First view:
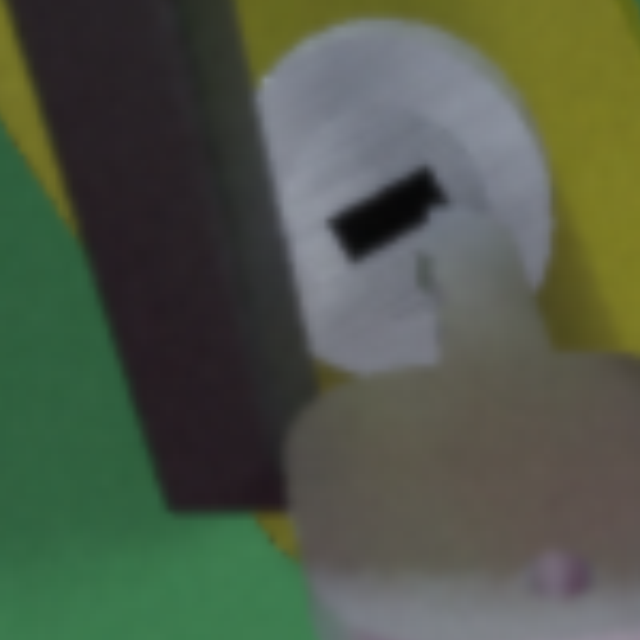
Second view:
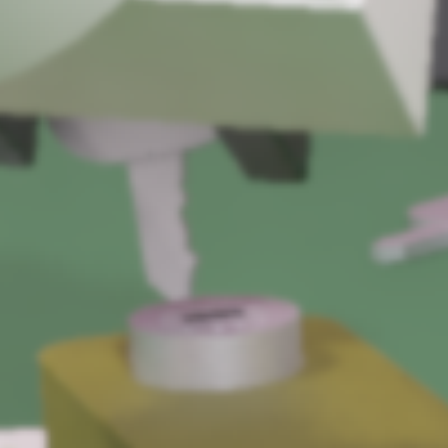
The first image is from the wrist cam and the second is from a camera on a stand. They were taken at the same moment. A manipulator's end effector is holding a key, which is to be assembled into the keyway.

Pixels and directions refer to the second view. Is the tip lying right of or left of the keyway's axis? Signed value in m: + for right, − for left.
-0.0038

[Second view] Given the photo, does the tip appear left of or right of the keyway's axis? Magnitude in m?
left, 0.0038 m

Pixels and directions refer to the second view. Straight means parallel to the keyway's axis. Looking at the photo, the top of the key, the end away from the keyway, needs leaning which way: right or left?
right

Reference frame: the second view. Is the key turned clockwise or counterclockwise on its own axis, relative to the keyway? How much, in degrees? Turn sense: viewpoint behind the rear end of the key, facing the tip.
clockwise, 26 degrees

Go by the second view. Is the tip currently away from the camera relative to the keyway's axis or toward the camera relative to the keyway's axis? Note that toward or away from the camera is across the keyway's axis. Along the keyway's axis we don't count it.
away

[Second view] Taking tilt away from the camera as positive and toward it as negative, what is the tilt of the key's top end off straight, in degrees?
+18°
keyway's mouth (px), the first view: (389, 214)
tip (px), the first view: (448, 227)
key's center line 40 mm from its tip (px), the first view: (561, 607)
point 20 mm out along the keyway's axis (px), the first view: (367, 292)
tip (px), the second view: (182, 299)
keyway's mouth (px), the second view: (213, 315)
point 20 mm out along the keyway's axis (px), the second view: (205, 161)
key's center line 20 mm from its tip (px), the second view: (155, 144)
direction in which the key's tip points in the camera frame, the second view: [0.17, 0.98, -0.04]
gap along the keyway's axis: 0.0021 m
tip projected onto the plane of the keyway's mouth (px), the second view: (183, 315)
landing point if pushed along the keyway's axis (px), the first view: (449, 220)

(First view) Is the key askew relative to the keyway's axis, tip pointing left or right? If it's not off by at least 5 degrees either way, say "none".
left

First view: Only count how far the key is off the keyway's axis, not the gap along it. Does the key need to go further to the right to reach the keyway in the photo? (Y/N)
N

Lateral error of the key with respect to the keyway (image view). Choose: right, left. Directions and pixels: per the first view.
Right
